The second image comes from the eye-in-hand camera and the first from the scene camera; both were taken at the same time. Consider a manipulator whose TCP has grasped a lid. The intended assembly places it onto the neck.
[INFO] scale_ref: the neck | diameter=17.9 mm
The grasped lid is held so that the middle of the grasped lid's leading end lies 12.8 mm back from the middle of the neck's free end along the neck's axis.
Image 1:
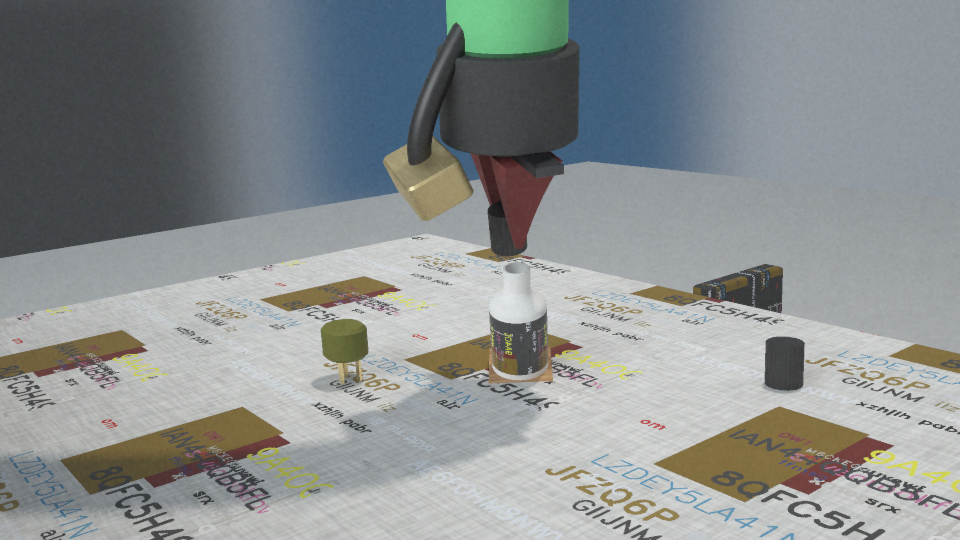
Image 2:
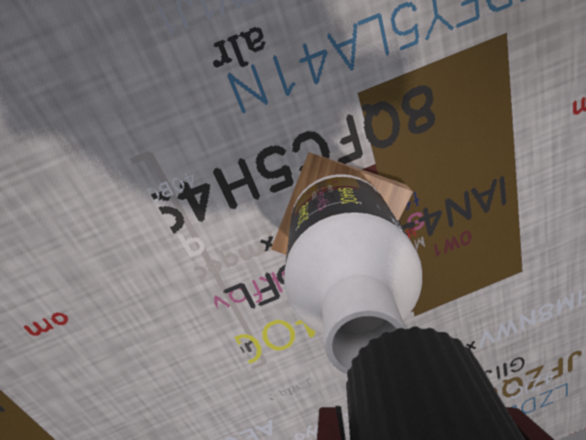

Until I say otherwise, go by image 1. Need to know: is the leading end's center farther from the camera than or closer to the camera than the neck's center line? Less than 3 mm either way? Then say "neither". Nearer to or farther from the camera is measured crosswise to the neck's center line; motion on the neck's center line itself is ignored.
farther

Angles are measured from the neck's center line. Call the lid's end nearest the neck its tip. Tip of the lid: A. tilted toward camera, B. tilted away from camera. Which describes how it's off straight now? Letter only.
B

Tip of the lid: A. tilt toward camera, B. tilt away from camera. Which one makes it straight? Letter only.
A

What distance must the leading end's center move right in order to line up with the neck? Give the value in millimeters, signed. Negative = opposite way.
4

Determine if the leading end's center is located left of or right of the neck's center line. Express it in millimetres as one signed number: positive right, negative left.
-4
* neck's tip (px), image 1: [516, 268]
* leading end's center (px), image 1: [509, 247]
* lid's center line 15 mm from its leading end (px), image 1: [507, 227]
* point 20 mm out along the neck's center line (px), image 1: [515, 240]
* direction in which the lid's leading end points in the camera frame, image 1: [0.09, 0.85, 0.52]
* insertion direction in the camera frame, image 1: [0.05, 0.88, 0.47]
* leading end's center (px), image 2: [413, 384]
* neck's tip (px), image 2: [366, 345]
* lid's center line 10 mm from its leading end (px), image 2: [427, 431]
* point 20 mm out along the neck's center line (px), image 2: [384, 426]
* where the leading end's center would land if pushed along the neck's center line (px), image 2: [397, 338]
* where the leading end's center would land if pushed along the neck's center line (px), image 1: [510, 264]
